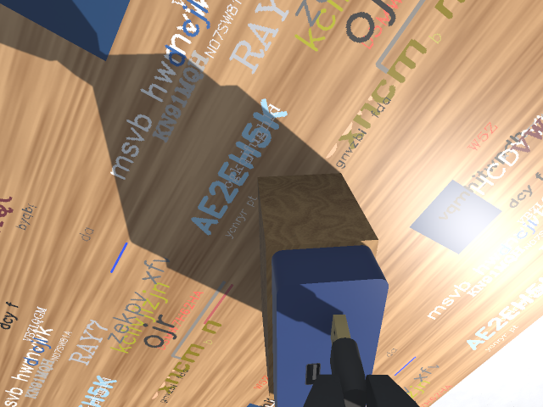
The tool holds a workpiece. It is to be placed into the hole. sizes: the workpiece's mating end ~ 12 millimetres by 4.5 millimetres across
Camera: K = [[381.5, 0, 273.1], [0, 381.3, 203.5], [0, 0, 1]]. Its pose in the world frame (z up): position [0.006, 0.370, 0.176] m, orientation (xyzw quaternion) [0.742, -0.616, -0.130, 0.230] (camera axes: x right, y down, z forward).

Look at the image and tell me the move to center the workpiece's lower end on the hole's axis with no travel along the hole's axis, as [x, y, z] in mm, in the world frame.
[-28.6, 1.9, 0.0]
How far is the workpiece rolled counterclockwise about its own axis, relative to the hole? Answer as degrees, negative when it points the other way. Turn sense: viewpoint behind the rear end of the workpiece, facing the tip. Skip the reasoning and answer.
-1
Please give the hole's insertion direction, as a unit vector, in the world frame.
[0.00, 0.00, -1.00]
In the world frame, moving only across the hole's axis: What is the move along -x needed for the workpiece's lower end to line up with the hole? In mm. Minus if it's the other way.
28.6
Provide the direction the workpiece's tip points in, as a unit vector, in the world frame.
[-0.02, -0.09, -1.00]
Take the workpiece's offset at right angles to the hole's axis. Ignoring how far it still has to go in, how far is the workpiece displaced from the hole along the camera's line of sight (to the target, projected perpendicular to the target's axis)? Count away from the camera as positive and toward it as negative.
-25.2 mm
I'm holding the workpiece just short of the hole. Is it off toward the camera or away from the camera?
It's off toward the camera.
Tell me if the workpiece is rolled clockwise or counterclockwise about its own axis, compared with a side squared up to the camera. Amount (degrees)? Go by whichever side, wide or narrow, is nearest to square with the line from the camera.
Clockwise, 13°
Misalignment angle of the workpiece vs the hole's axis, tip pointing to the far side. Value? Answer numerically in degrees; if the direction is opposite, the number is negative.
3
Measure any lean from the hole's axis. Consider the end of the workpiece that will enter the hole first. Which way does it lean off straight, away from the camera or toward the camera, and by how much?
Away from the camera, 3°
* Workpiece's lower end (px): [337, 325]
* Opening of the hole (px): [312, 374]
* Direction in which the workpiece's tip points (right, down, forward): [0.00, -0.47, 0.88]
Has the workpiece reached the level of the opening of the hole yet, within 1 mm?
Yes
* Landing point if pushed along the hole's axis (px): [337, 324]
